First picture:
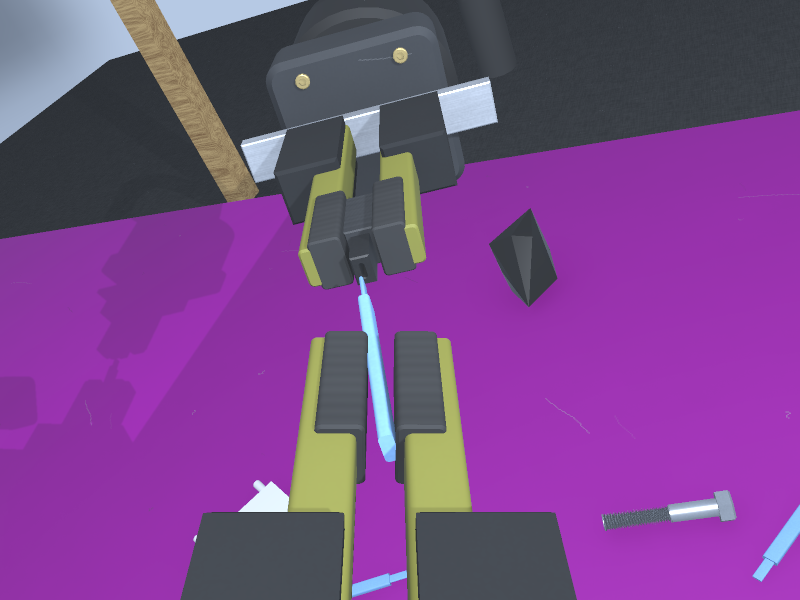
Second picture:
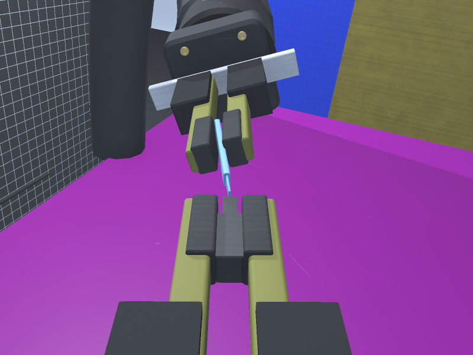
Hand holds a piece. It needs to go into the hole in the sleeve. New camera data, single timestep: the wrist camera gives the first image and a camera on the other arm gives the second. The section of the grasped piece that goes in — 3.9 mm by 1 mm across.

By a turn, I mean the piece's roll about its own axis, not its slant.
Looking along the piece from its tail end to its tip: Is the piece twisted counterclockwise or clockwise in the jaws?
counterclockwise
